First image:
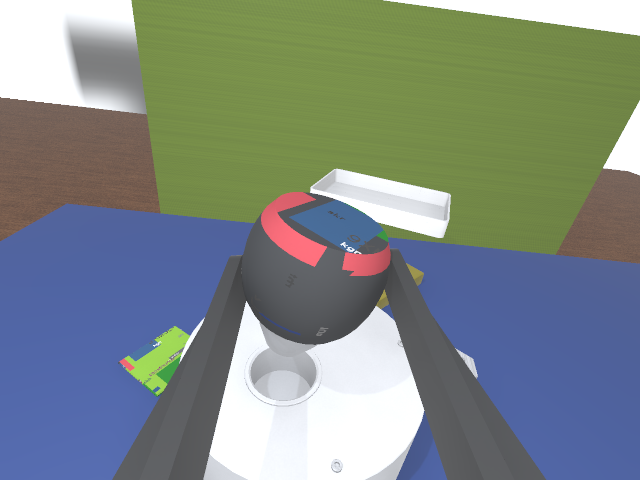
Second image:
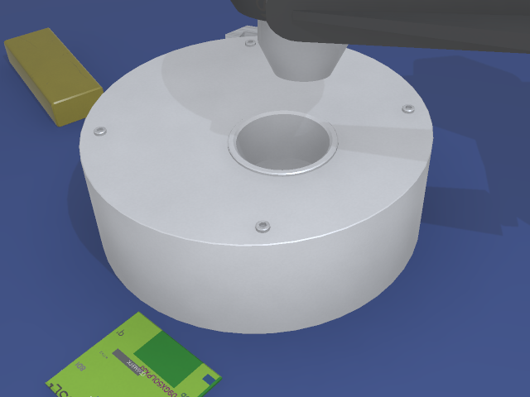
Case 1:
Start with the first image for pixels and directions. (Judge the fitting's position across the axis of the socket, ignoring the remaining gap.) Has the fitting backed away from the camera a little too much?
No
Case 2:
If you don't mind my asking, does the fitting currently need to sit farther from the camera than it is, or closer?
farther
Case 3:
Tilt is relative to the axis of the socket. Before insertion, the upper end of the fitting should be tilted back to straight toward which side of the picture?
Left
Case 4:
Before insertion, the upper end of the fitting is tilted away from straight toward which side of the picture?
Right
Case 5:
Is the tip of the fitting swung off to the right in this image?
No.
